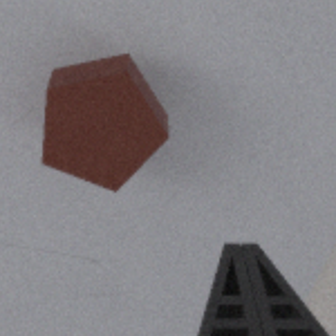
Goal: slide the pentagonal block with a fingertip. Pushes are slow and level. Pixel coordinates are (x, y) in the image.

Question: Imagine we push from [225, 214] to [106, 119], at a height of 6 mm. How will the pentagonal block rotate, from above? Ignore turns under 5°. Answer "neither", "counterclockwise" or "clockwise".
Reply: neither
